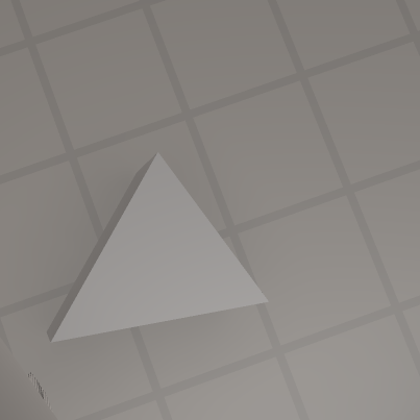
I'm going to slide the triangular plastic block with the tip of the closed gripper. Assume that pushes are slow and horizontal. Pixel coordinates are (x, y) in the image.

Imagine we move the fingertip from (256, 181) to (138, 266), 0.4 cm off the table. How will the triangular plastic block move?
It slides along with almost no turn.
